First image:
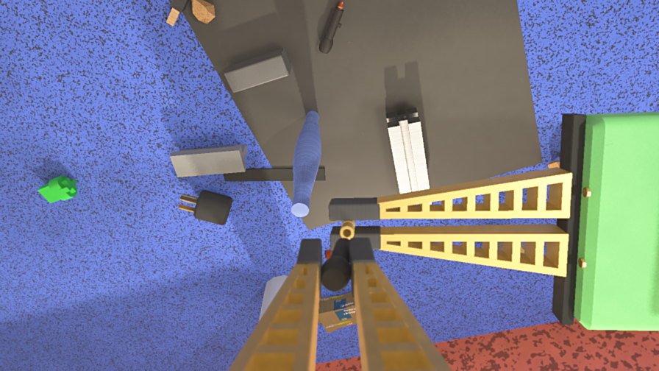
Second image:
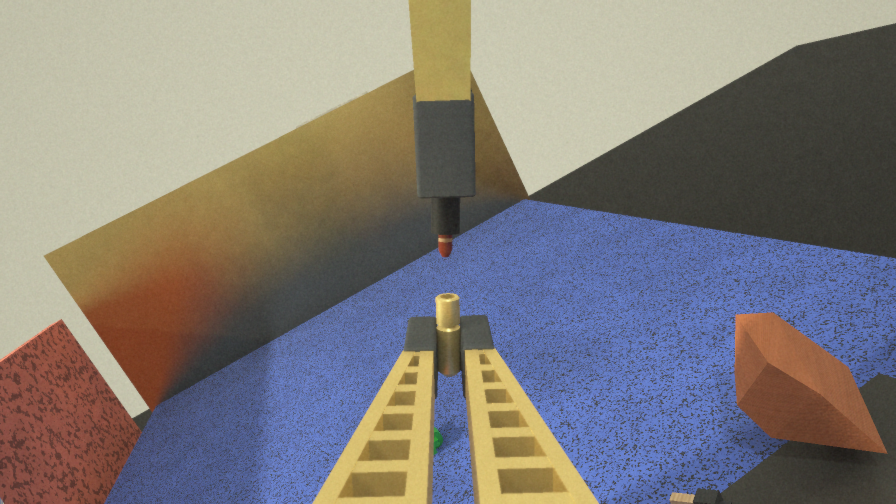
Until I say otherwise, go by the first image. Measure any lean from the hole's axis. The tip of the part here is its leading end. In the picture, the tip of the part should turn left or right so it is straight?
left
